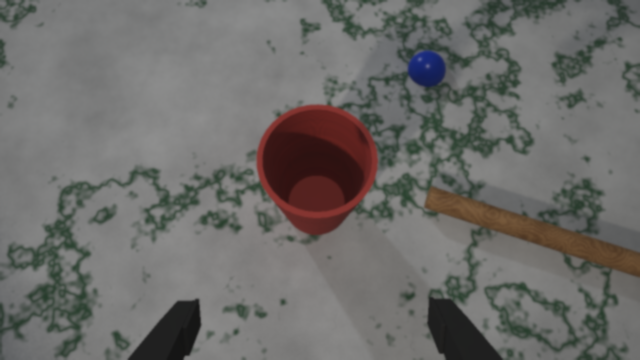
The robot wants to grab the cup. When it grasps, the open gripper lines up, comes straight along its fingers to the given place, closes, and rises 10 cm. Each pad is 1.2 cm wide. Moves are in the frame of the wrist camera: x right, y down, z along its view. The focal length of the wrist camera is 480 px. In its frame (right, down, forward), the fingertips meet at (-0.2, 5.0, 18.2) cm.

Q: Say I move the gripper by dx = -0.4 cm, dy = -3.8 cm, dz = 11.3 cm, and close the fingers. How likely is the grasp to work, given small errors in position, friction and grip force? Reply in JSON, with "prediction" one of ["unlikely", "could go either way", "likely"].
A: {"prediction": "could go either way"}
